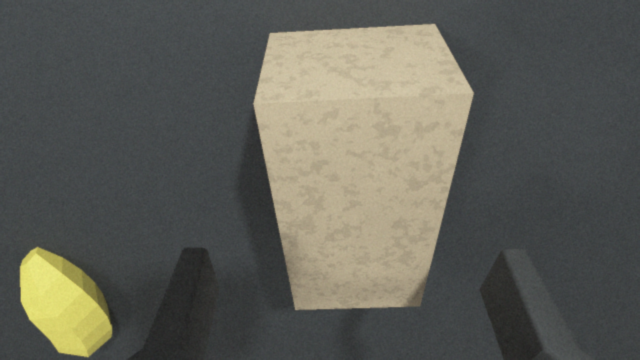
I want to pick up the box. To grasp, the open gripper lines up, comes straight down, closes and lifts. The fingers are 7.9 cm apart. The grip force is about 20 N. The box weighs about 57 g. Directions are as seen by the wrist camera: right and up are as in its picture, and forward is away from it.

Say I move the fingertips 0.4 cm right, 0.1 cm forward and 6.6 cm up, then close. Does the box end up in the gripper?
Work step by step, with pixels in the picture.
Open fingertips: [227, 42] and [500, 44]
Their height above the table: 1.5 cm
Way in: clear.
The fingers overlap it by 2.7 cm from their tips.
Width at the pads: 5.2 cm
Once gripped, the pads press on it head-on.
Weight: about 57 g
Center of mass: [354, 187], 4.9 cm horizontally from the middle of where it's gripped
The pads can hold that.
Answer: Yes.

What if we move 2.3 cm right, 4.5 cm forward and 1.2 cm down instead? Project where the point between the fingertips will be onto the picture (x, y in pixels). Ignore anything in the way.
[398, 274]

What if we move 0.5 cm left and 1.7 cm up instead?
[335, 213]
